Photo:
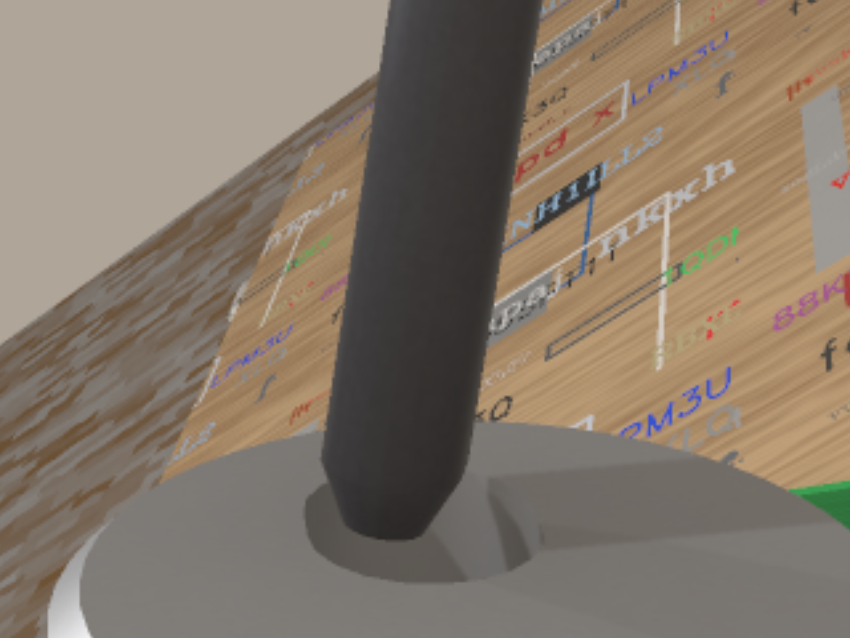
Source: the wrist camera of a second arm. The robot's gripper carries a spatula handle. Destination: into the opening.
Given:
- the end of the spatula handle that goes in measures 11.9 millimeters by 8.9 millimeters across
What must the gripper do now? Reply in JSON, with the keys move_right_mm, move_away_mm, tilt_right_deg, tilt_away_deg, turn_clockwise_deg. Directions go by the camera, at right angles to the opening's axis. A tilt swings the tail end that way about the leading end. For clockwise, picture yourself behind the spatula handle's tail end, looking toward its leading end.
{"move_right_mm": 2.3, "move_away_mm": 0.7, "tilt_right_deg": -7, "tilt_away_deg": -1, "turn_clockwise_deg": -16}
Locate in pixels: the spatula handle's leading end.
(386, 517)
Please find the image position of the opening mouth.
(422, 520)
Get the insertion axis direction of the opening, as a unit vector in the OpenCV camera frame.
[-0.03, 0.99, 0.15]
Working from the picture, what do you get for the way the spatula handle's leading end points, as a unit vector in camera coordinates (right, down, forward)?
[-0.15, 0.98, 0.13]
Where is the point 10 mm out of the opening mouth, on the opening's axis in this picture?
(427, 368)
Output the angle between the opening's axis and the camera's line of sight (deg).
66
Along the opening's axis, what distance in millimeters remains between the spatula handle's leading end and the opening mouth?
0.5 mm
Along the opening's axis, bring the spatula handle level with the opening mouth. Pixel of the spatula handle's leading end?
(385, 524)
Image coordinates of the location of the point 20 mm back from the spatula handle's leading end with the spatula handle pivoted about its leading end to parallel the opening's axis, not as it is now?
(395, 206)
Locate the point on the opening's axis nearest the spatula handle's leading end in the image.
(422, 513)
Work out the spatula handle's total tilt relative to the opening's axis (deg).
7
